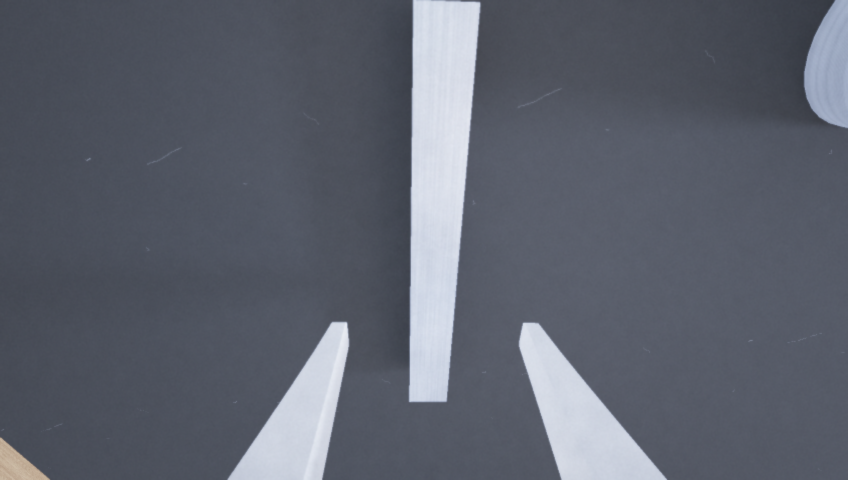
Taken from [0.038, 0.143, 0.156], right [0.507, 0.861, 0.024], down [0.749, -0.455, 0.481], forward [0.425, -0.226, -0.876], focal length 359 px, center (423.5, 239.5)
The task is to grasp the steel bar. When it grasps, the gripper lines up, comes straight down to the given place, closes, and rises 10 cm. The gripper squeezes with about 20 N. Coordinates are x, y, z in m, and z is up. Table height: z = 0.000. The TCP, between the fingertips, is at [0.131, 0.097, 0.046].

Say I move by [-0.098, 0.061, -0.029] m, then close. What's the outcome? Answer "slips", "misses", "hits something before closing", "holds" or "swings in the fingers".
swings in the fingers
